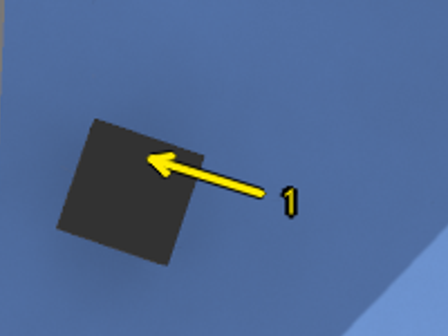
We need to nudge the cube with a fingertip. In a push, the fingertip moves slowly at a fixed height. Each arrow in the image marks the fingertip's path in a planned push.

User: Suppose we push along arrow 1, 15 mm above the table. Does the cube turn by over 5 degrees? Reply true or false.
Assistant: true
